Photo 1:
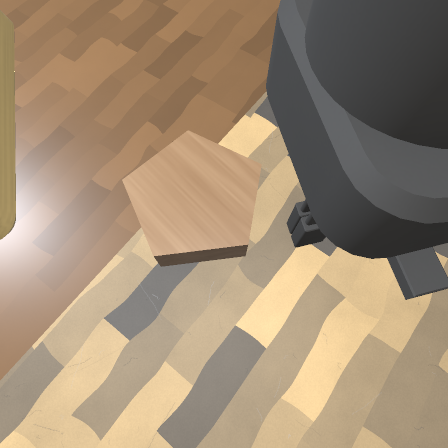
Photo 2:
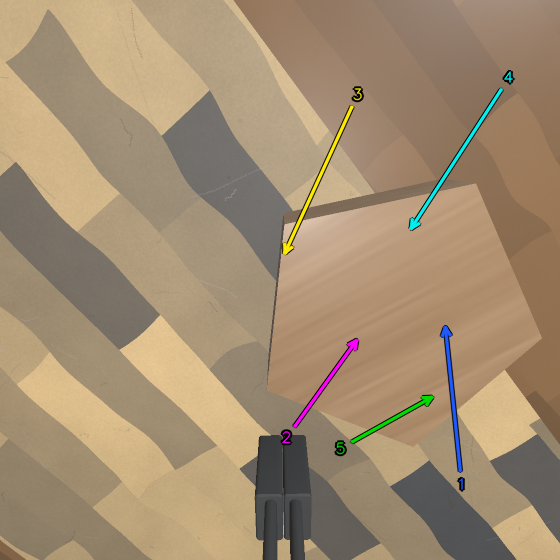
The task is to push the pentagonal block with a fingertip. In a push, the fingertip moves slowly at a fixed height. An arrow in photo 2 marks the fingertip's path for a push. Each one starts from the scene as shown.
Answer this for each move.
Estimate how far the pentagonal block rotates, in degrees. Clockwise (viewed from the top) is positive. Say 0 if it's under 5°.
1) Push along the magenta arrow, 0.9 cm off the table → 0
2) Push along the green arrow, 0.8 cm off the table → -26
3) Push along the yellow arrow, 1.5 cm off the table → -23
